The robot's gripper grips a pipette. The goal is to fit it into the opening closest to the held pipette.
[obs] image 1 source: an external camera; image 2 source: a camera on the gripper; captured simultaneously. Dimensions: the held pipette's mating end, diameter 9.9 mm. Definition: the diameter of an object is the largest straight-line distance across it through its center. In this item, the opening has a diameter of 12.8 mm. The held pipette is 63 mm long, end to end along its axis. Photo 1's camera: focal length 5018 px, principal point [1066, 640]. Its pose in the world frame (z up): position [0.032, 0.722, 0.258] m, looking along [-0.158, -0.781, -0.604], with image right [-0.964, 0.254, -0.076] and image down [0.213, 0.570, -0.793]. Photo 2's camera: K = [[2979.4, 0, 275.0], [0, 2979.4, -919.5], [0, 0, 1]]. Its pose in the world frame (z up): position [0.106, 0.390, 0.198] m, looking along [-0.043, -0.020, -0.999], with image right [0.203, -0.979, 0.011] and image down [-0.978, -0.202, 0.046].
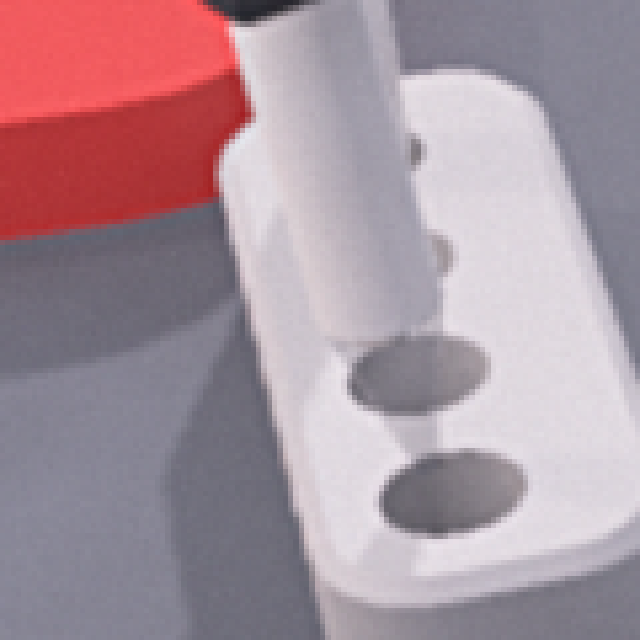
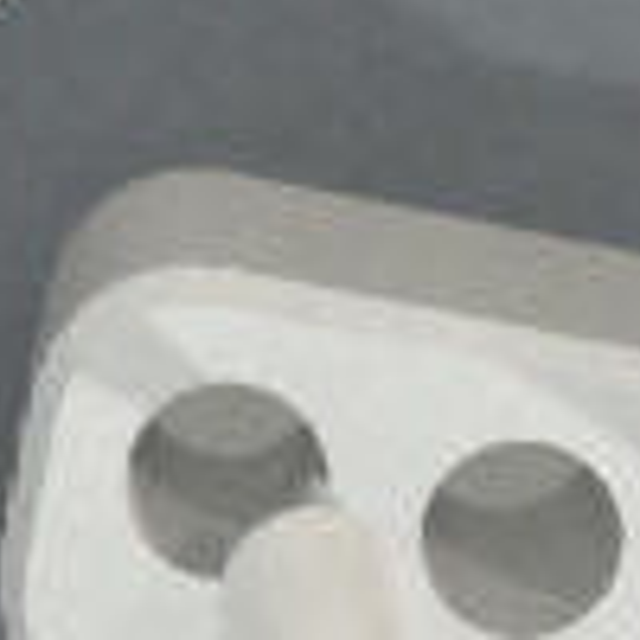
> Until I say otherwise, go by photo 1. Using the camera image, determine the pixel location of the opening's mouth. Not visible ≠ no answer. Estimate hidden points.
[452, 492]
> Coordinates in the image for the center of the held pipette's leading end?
[427, 469]
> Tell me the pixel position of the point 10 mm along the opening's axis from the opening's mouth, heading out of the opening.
[434, 394]
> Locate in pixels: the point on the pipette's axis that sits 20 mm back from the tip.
[370, 270]
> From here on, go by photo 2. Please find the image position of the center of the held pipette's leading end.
[291, 472]
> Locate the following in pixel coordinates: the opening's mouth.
[226, 481]
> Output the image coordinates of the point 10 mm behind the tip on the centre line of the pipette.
[304, 548]
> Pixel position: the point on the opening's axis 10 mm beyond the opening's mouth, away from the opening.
[225, 569]
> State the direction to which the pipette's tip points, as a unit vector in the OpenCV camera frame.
[-0.07, 0.02, 1.00]
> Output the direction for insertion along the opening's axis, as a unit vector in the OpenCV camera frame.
[-0.01, -0.05, 1.00]
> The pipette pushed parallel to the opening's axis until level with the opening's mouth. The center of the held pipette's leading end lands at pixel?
[291, 470]
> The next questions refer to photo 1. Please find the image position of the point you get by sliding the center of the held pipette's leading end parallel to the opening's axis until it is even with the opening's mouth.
[427, 471]
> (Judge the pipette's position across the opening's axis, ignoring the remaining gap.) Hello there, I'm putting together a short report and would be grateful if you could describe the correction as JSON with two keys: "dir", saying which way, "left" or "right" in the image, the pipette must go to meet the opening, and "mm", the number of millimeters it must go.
{"dir": "right", "mm": 1.7}
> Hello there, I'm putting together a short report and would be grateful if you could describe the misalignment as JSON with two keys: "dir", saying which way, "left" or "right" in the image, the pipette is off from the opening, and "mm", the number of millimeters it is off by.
{"dir": "left", "mm": 1.7}
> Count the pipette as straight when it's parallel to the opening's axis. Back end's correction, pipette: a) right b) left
a
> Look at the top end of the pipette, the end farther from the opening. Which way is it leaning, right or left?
Left
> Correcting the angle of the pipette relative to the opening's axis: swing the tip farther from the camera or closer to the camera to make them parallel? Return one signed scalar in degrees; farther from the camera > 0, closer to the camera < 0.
2
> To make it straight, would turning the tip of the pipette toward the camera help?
No
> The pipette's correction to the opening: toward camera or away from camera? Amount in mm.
Toward camera, 3.7 mm.
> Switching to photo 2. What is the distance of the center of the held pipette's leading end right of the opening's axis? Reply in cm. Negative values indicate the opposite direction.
0.40
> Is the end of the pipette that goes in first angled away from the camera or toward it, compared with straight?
away
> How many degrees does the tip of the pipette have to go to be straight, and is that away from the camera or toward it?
4°, toward the camera
